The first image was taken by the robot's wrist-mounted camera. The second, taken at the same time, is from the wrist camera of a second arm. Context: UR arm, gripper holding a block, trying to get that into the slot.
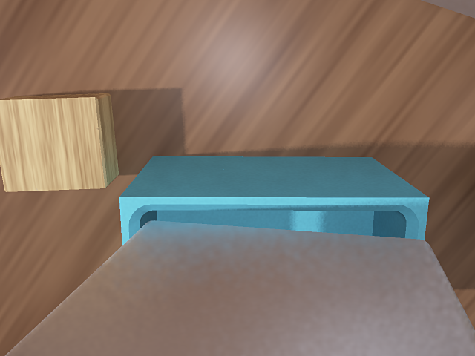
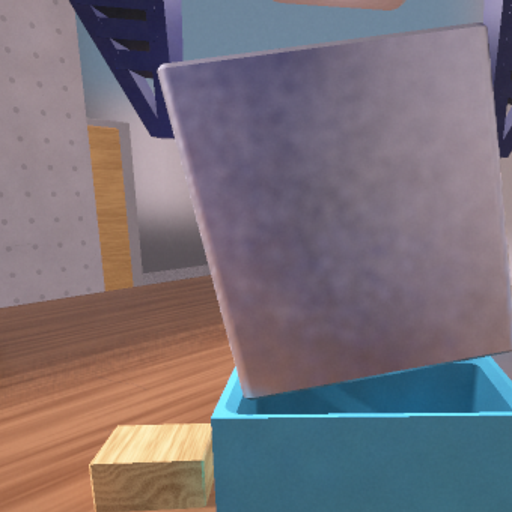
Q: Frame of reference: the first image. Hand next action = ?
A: Tilt the block's rear end 11 deg to the right, pivoting on its leading end. Shift the block 0.5 mm to the left. Then slide it straight in.
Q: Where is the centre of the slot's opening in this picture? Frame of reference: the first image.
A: (273, 293)
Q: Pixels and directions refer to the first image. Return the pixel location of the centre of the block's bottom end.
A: (278, 309)
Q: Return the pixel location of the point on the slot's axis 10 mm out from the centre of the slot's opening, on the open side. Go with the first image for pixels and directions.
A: (277, 316)
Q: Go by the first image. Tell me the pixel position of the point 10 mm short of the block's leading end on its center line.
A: (273, 336)
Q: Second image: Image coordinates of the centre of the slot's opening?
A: (374, 379)
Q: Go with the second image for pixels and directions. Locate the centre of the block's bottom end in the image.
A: (377, 350)
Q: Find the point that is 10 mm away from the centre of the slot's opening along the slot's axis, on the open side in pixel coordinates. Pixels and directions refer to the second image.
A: (375, 339)
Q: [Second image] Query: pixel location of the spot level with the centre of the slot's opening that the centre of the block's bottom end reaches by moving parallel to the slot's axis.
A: (376, 379)
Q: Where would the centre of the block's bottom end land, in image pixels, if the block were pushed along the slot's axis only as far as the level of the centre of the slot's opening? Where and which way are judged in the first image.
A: (275, 292)
